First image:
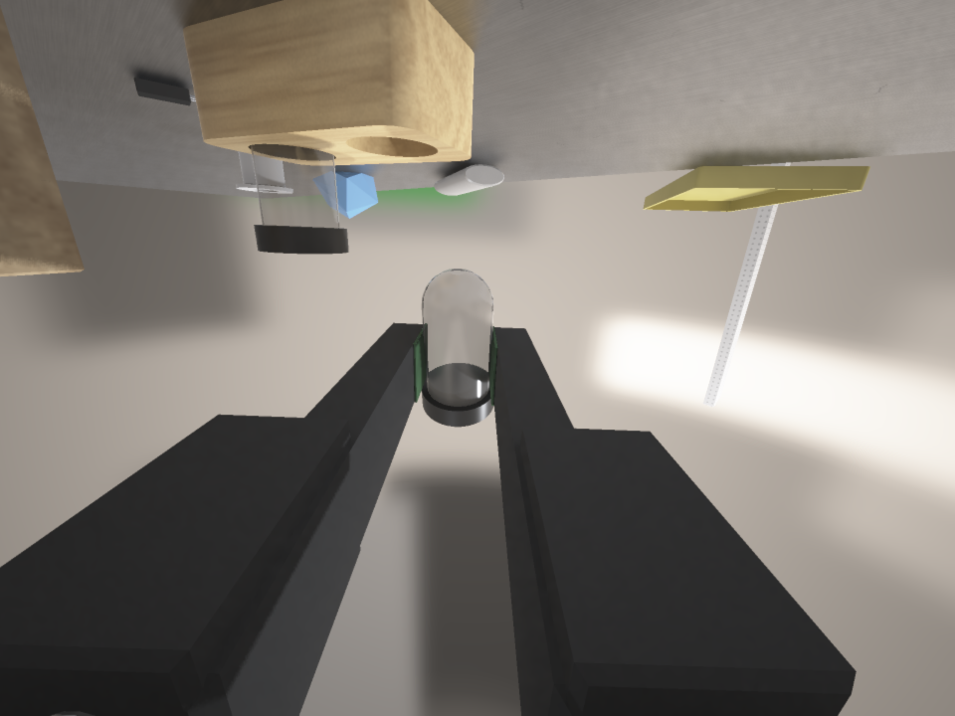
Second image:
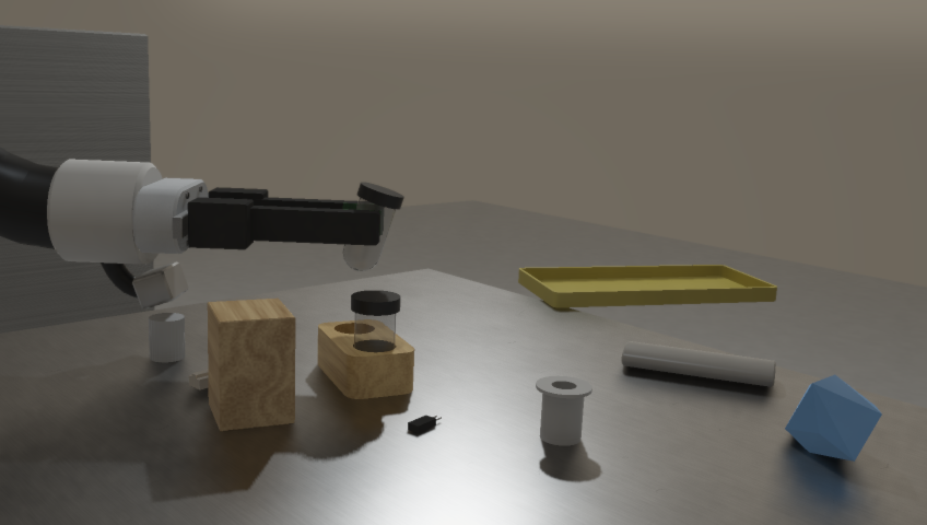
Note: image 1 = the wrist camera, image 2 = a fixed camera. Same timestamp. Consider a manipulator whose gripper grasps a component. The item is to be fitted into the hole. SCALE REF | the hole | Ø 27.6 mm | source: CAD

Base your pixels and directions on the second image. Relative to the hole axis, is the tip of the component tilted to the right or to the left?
Left
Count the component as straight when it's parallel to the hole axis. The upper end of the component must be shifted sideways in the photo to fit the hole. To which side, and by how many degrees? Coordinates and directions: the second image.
Left, 17°
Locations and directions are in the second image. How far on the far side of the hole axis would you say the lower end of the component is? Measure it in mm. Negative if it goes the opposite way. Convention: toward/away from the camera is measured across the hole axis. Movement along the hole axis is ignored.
20.9
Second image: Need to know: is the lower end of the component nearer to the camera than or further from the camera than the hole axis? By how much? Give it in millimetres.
Further, 20.9 mm
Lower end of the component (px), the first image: (457, 271)
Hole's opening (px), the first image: (393, 147)
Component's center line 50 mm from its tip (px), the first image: (458, 384)
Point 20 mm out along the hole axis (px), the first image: (395, 217)
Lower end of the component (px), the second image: (356, 269)
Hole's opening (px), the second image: (354, 328)
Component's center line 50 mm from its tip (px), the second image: (378, 202)
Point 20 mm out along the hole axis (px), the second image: (355, 299)
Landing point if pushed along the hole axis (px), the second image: (354, 320)
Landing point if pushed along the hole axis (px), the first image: (460, 149)
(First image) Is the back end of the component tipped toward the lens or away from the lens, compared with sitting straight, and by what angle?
Away from the lens, 16°
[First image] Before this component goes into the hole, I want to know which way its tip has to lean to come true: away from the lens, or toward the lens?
Away from the lens
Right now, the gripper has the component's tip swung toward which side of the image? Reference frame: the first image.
Left
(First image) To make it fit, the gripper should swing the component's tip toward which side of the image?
Right
